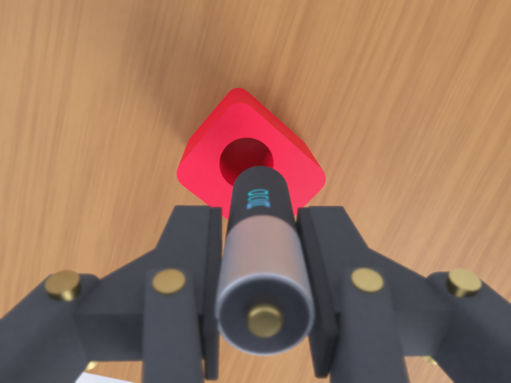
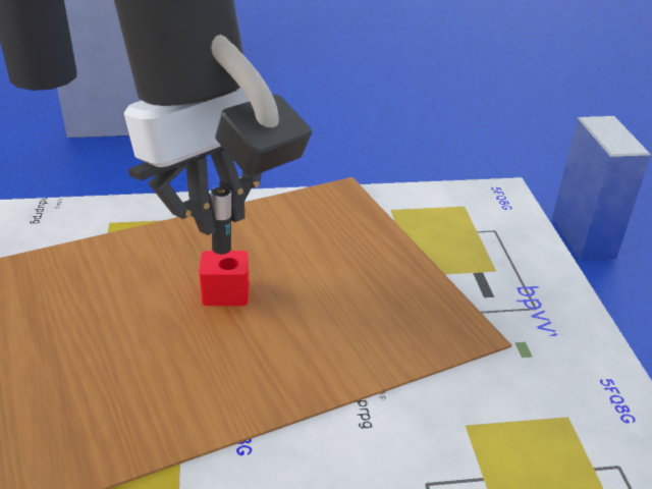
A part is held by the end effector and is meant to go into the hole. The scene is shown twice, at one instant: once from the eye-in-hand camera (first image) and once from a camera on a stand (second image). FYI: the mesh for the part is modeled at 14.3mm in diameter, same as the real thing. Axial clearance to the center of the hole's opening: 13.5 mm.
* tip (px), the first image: [260, 192]
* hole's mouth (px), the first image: [246, 164]
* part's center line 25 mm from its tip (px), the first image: [261, 237]
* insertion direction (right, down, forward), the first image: [-0.05, -0.36, 0.93]
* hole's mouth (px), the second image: [228, 263]
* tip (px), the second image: [221, 249]
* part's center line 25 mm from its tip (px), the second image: [221, 221]
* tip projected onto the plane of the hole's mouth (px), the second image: [222, 263]
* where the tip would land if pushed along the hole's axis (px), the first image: [257, 174]
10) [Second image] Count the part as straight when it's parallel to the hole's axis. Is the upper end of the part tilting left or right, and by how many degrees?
Right, 2.8 degrees
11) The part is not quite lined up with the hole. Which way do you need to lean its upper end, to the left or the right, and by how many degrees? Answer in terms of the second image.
To the left, 2.8°
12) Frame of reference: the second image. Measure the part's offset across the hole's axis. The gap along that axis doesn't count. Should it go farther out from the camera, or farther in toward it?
Farther in toward the camera, 0.8 mm.
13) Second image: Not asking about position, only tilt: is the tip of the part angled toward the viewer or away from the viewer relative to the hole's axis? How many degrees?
1.3° toward
